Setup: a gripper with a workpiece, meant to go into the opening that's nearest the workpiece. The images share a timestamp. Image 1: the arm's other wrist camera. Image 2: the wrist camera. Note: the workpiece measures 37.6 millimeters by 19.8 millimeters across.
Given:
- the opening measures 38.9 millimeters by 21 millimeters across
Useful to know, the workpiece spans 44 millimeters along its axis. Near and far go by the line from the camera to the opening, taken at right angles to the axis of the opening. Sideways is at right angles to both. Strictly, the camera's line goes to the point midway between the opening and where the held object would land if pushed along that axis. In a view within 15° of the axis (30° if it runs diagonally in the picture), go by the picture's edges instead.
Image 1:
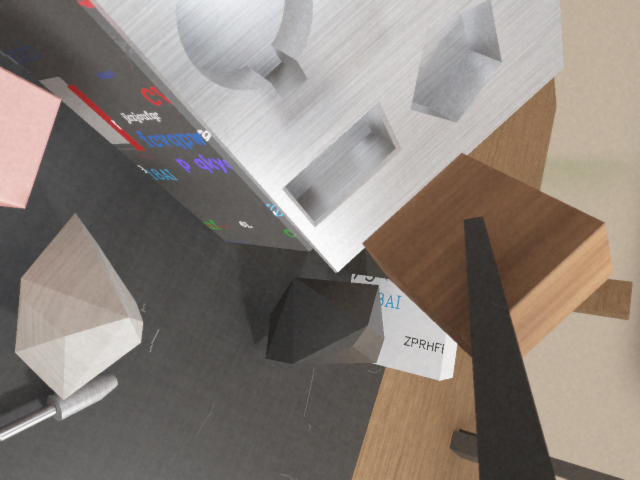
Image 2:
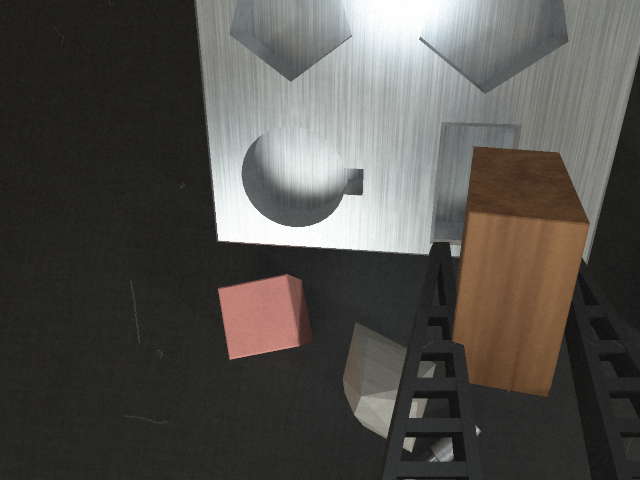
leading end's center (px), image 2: (504, 219)
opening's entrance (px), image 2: (472, 187)
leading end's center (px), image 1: (423, 218)
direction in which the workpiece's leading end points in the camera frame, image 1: [-0.45, -0.47, 0.76]
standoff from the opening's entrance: 34 mm
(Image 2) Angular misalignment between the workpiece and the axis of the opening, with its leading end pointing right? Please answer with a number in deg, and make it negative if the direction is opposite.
7
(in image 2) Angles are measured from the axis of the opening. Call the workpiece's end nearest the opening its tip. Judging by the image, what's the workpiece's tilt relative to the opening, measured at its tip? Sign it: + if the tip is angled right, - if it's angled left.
7°
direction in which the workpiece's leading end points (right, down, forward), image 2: [0.27, -0.42, 0.87]
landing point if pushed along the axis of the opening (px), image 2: (486, 176)
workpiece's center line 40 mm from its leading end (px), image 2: (509, 298)
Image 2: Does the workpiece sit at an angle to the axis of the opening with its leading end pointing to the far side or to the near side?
far side
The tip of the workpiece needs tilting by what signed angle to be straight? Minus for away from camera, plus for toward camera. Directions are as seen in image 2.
+3°
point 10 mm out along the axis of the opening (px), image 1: (362, 181)
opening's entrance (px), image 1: (345, 168)
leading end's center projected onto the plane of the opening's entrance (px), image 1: (358, 167)
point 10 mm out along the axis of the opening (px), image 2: (476, 199)
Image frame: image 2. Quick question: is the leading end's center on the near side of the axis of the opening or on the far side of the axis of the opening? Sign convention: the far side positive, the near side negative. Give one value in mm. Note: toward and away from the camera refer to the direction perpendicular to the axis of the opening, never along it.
-2
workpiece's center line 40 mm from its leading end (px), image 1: (533, 296)
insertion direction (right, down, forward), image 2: [0.14, -0.43, 0.89]
